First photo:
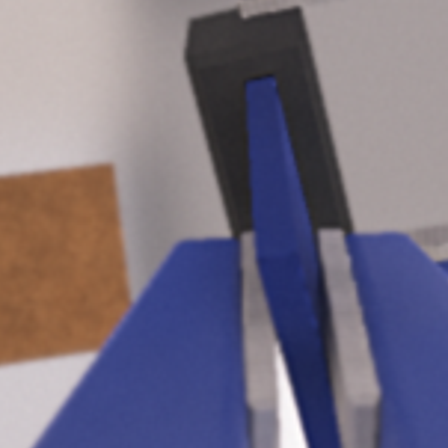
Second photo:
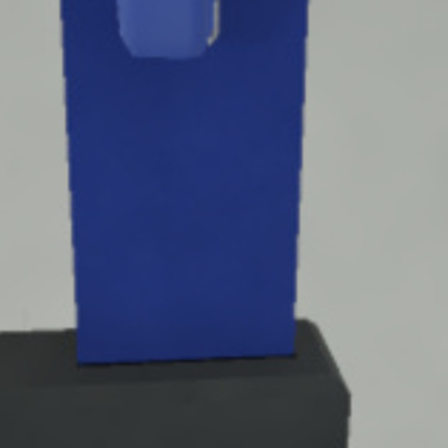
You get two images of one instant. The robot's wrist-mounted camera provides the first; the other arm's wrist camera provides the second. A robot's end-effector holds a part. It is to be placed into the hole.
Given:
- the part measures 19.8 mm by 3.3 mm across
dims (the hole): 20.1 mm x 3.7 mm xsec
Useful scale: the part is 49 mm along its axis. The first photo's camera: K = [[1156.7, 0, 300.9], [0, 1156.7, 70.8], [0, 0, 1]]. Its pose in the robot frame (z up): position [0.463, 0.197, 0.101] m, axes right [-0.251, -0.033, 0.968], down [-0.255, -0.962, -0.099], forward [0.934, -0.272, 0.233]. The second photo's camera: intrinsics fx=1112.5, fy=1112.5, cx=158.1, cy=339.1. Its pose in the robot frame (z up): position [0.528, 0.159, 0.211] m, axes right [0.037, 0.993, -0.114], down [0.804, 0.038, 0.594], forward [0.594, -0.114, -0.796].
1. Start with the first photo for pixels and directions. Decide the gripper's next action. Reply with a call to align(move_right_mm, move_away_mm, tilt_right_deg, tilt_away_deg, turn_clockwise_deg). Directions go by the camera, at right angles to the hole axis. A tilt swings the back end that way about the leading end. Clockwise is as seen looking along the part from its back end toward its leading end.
align(-0.1, -0.1, 0, 0, 0)

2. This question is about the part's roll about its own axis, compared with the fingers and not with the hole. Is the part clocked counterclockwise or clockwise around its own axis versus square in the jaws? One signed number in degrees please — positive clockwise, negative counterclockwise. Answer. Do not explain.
-12
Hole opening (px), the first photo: [278, 155]
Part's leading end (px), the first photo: [279, 156]
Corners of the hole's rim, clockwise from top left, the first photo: [243, 80], [273, 73], [311, 227], [282, 234]
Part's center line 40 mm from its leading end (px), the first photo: [298, 312]
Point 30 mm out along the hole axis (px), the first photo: [291, 262]
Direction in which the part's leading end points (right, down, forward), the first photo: [-0.06, -0.27, 0.96]
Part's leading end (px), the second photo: [184, 352]
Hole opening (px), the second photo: [185, 353]
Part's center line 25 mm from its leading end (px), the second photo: [183, 81]
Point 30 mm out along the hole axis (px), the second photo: [183, 21]
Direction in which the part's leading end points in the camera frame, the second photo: [0.01, 0.90, 0.43]
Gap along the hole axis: 0.2 mm
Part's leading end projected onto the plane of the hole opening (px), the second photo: [184, 353]
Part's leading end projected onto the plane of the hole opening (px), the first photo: [279, 155]
